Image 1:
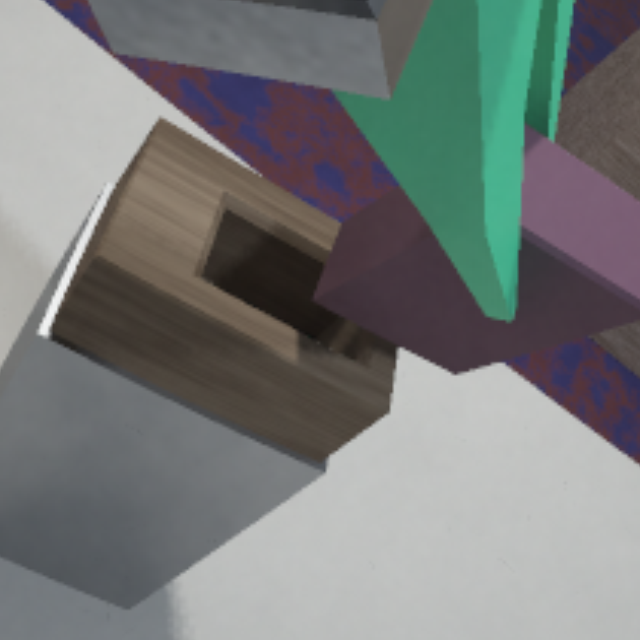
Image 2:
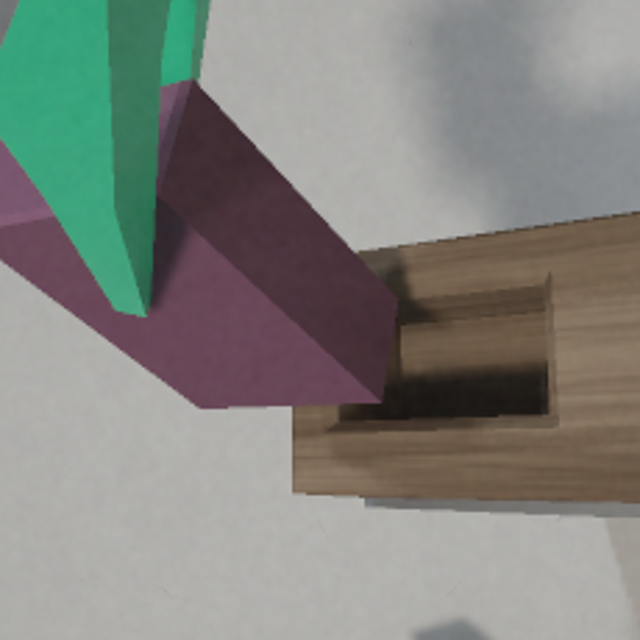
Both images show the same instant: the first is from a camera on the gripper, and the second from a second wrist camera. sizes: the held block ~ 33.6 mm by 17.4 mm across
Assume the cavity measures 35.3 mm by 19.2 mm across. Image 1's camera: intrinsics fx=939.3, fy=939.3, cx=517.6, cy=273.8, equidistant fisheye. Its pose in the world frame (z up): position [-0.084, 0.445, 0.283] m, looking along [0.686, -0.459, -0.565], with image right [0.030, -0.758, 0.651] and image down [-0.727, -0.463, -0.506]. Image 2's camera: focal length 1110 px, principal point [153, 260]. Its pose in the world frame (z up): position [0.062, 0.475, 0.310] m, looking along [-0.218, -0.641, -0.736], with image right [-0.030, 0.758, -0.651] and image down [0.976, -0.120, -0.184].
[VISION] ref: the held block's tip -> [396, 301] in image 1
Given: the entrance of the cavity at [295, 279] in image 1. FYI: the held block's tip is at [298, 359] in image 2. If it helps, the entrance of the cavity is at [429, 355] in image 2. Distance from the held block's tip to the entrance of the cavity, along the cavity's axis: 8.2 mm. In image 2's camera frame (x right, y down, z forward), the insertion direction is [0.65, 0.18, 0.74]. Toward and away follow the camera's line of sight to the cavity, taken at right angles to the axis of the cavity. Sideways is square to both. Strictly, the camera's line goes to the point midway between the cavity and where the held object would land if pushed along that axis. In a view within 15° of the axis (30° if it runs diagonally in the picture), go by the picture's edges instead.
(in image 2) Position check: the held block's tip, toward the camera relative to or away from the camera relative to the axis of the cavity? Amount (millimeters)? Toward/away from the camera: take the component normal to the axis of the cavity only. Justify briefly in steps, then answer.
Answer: Image 2: tip at [298, 359], cavity at [429, 355]
Image 1: tip at [396, 301], cavity at [295, 279]
Let g be the gap along the axis, d the offset away from image 2's camera, and s the offset downward in image 2
s ≈ 5.3 mm
In image 2 it looks 19.6 mm out along the axis: 0.47 g + 0.88 d - 0.03 s = 19.6
In image 1 it looks 11.1 mm out along the axis: 0.71 g + 0.09 d + 0.7 s = 11.1
Solving: g = 8.1 mm, d = 18.1 mm
Answer: away, 18.1 mm

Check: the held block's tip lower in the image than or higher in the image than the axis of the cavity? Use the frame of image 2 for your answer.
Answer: lower

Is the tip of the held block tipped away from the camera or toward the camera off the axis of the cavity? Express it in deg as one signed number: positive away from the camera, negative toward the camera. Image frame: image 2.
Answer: -4

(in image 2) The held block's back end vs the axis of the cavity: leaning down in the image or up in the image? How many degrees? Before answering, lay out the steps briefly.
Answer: Tip at [298, 359]
30 mm back along its center line: [193, 265]
If it were straight, that would be at [180, 333]
The difference has a component of 69.4 px up in the image
At about 7.03 px/mm, that's 69.4 / 7.03 = 9.9 mm
Its back end leans asin(9.9 / 30) = 19° that way, so its tip points down in the image
Answer: up, 19°
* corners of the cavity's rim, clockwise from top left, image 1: [229, 202], [375, 284], [362, 357], [204, 273]
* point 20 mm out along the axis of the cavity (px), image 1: [350, 223]
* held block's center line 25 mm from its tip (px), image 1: [465, 270]
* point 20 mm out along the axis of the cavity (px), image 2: [364, 338]
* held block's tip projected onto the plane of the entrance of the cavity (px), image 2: [325, 365]
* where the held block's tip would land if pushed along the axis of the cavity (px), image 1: [373, 320]
